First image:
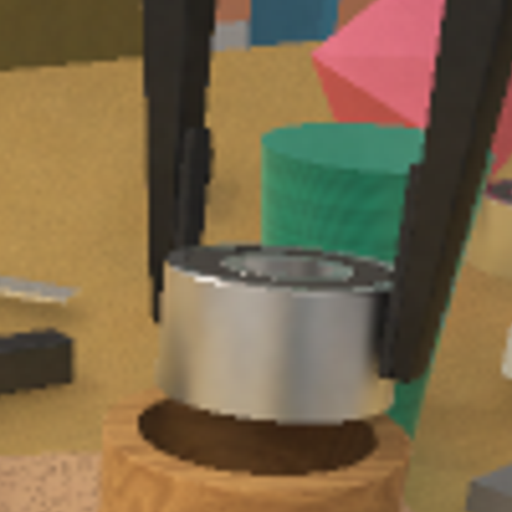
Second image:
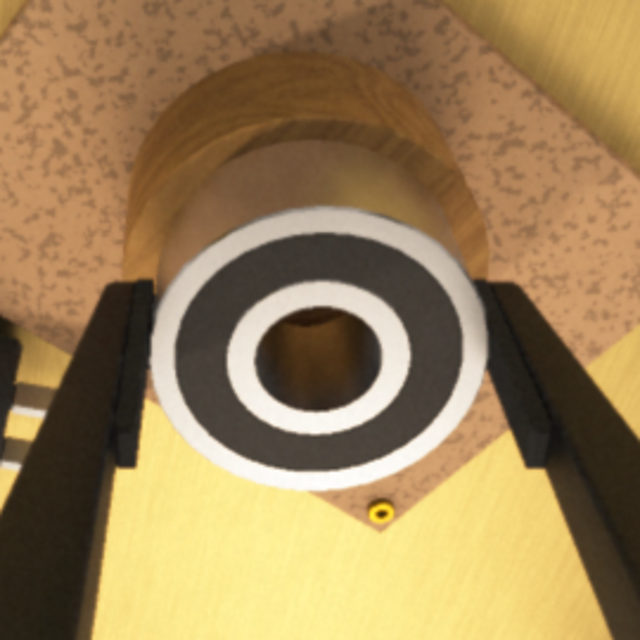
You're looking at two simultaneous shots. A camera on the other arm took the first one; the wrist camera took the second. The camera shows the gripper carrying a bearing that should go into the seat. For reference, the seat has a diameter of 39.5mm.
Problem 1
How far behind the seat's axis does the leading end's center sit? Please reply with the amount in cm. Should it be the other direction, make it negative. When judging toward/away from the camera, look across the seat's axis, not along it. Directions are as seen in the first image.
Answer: 0.43
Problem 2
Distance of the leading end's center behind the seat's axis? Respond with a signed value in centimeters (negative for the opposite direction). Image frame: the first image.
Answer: 0.43
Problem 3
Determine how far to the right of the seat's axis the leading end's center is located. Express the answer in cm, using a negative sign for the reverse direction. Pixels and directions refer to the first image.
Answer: 0.20
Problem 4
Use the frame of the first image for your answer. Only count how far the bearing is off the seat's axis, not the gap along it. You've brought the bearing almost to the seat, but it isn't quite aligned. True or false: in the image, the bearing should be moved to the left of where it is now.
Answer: True
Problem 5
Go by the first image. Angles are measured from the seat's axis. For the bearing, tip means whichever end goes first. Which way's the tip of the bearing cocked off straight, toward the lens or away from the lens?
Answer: Toward
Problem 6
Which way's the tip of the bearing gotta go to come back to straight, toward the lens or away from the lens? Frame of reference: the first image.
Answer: Away
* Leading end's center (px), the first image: (273, 389)
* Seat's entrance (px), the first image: (256, 430)
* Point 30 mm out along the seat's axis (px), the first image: (278, 236)
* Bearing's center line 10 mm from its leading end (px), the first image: (281, 325)
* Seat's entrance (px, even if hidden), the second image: (306, 285)
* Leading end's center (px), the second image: (307, 279)
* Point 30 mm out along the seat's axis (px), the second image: (334, 434)
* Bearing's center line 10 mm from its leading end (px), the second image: (312, 319)
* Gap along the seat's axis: 0.54 cm
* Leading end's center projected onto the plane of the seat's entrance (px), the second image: (302, 256)
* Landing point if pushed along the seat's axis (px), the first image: (269, 422)
